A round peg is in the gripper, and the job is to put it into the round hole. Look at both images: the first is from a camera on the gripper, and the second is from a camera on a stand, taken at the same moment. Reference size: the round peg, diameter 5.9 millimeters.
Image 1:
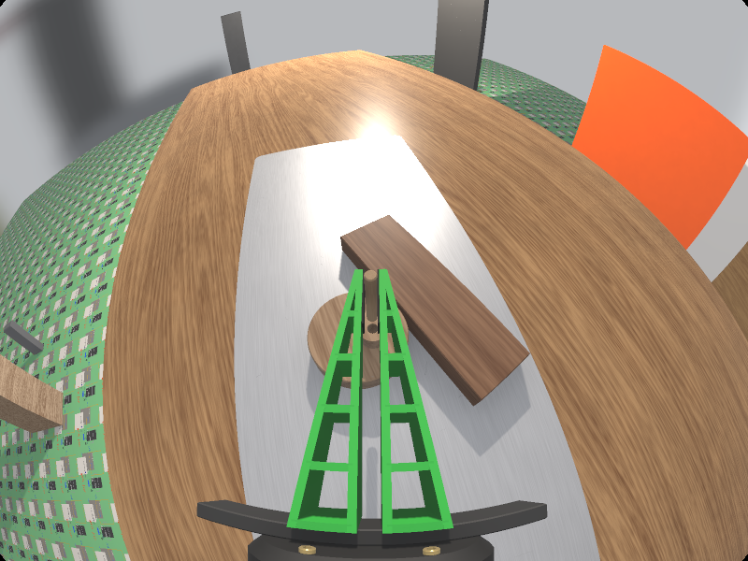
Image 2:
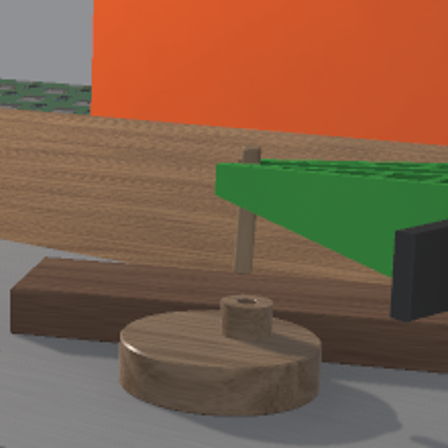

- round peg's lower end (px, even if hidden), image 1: [372, 317]
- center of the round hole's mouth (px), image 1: [372, 328]
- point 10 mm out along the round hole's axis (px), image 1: [372, 320]
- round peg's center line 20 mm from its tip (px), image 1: [371, 298]
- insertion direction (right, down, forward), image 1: [0.01, 0.60, 0.80]
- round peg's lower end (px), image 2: [242, 272]
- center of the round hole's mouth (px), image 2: [247, 301]
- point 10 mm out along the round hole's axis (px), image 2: [248, 270]
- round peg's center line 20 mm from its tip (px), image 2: [247, 210]
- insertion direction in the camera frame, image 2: [-0.01, 0.98, 0.21]
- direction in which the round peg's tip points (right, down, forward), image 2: [-0.03, 0.97, 0.24]
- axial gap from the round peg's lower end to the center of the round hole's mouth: 8.9 mm
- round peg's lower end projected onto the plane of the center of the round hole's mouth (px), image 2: [241, 300]
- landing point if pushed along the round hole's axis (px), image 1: [372, 324]
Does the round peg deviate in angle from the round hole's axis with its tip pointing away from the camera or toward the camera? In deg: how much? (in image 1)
3 degrees away
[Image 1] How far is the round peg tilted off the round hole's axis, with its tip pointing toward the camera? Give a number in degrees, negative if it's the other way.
-3
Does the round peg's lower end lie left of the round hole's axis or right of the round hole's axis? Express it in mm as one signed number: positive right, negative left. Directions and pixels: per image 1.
-0.1
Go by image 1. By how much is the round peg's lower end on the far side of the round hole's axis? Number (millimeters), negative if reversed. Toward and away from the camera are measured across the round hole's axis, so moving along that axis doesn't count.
+2.4
